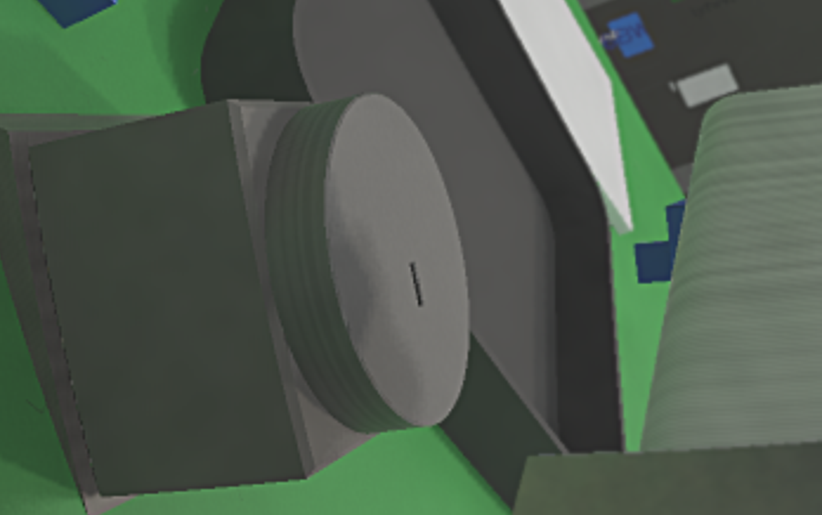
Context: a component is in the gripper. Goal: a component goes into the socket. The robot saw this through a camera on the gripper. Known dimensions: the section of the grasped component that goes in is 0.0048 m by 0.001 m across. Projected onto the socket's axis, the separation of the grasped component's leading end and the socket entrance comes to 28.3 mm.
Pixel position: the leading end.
(636, 263)
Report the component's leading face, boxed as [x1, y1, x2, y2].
[633, 243, 640, 283]
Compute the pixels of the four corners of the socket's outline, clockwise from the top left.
(410, 263), (414, 262), (423, 303), (419, 305)
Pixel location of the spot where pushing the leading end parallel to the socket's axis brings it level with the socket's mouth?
(419, 301)
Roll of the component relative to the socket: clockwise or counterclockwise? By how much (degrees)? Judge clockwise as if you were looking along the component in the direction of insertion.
Unclear from this view: probably between 22 degrees clockwise and 6 degrees counterclockwise. A closer look or another angle would help.
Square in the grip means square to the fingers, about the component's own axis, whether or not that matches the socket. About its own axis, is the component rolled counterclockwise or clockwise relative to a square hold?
clockwise
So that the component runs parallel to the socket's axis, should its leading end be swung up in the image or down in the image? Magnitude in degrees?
5 degrees down
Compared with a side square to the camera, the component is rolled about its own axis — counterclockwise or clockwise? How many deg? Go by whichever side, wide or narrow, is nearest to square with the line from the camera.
Unclear from this view: somewhere between 0 degrees and 28 degrees counterclockwise. I'd look again from closer, or from another side.
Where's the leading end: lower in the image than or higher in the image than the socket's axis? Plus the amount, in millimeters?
2.2 mm lower
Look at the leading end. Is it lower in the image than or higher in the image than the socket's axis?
lower
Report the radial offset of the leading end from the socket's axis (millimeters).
2.2
